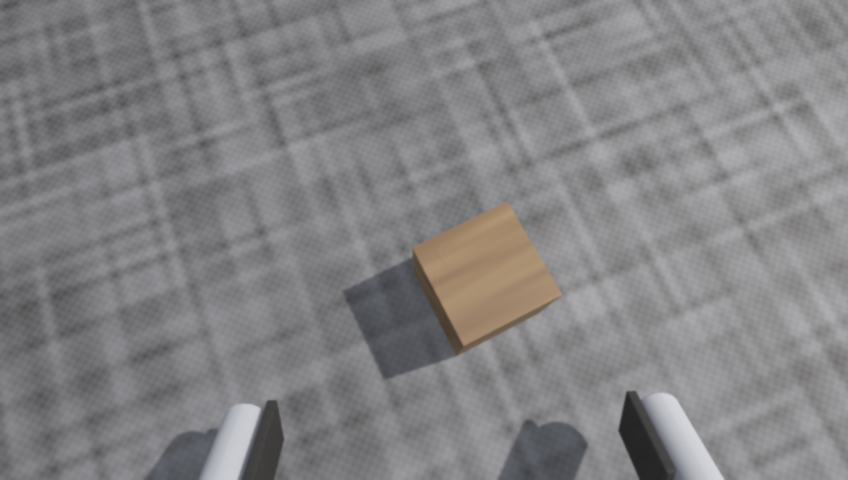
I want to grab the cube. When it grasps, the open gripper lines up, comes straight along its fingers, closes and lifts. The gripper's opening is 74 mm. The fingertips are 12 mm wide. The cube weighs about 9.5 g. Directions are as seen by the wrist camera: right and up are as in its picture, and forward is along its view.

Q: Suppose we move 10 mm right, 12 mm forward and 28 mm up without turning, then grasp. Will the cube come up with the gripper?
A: Yes.
